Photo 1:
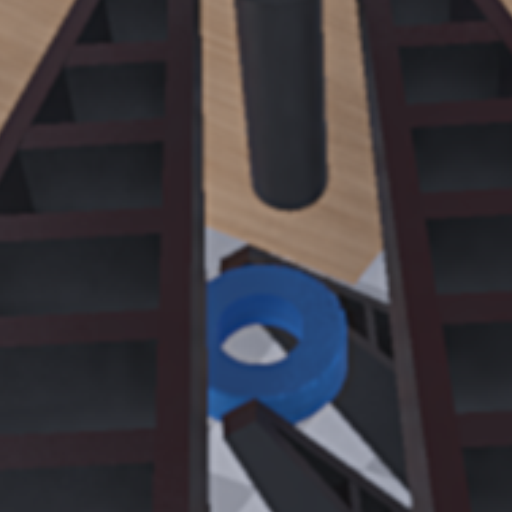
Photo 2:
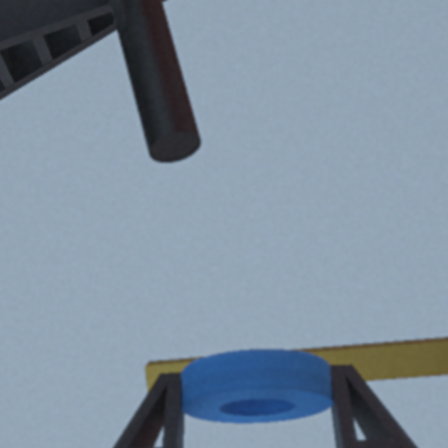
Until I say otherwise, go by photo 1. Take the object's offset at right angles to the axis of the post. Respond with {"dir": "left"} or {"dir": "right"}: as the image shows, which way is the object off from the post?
{"dir": "left"}
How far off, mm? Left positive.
4 mm
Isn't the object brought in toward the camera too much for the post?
No
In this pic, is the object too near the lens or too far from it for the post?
Too far
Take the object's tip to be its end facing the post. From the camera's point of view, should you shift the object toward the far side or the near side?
The near side
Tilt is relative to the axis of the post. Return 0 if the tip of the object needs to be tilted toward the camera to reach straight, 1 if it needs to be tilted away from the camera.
0
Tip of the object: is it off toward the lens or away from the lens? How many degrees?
Away from the lens, 12°
